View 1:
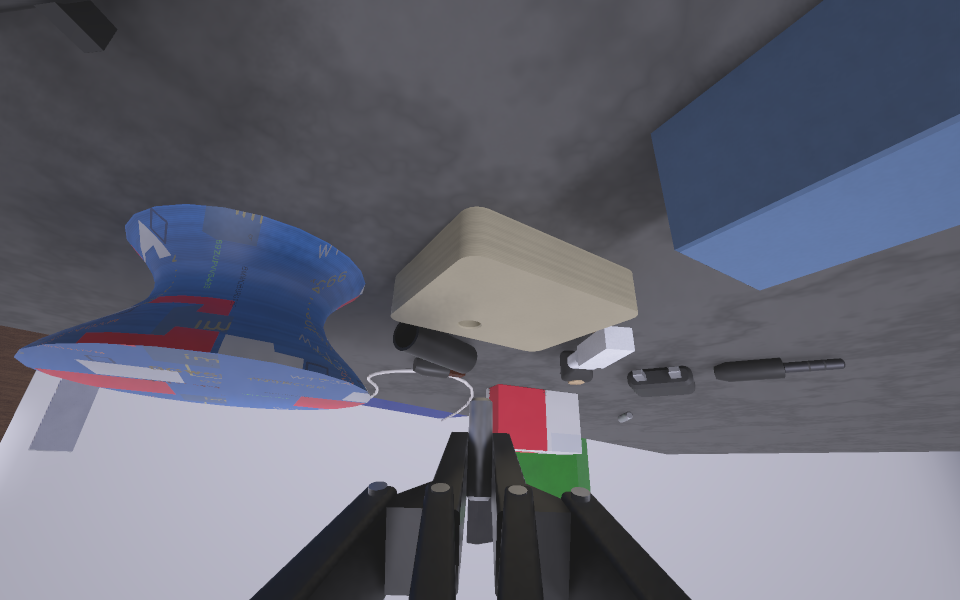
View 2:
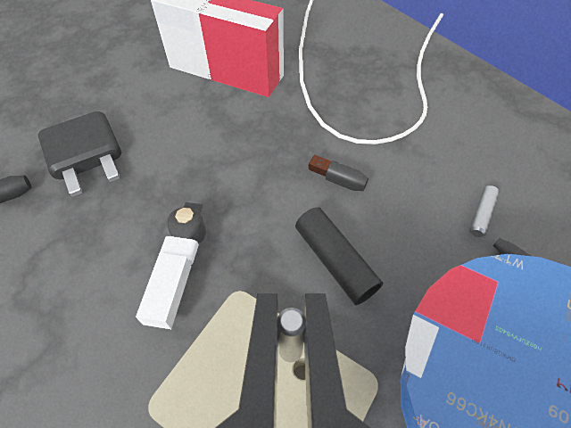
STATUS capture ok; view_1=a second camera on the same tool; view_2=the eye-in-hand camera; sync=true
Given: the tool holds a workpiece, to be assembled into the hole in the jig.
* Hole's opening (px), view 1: (469, 324)
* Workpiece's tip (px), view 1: (481, 398)
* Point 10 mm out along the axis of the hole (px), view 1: (468, 348)
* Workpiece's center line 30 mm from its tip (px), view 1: (479, 487)
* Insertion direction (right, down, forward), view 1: [0.03, -0.91, 0.41]
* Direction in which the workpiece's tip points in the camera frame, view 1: [0.03, -0.91, 0.41]
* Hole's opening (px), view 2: (303, 368)
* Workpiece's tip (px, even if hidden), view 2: (290, 350)
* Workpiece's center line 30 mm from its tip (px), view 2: (291, 324)
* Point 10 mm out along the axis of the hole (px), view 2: (304, 362)
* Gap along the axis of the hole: 29.5 mm
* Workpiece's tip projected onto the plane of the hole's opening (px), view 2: (290, 369)
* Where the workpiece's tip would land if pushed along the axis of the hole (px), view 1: (483, 324)

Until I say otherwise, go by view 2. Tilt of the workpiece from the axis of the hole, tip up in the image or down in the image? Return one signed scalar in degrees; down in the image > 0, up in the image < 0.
0

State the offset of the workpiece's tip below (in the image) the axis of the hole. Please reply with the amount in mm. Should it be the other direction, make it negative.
0.3

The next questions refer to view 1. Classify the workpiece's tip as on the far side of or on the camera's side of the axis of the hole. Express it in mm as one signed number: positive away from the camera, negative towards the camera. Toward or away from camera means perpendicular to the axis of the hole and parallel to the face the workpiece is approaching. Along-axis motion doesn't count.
-0.4
